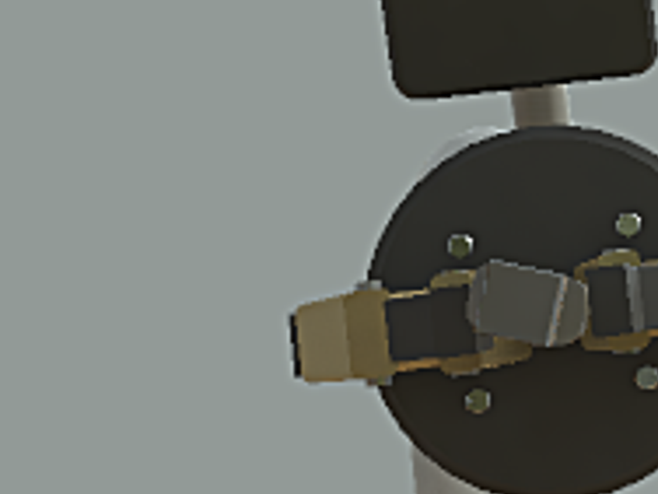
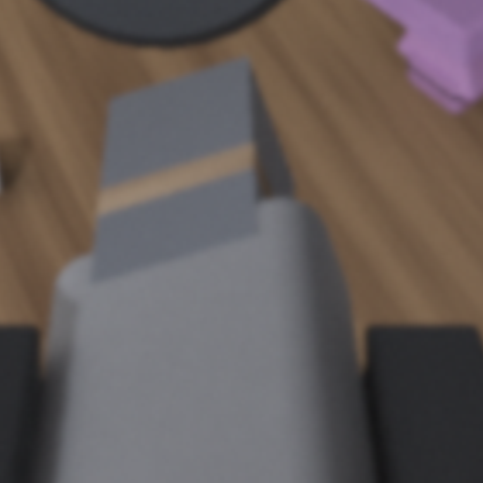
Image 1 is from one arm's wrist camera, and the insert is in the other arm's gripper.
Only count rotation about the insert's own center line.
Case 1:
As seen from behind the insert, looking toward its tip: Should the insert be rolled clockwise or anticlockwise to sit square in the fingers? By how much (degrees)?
clockwise, 19.1 deg

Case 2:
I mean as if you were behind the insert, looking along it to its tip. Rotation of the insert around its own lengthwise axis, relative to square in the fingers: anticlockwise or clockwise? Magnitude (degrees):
anticlockwise, 19.1 deg

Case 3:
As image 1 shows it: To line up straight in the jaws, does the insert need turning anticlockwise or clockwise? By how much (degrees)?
anticlockwise, 19.1 deg

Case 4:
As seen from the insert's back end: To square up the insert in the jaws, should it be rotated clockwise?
yes
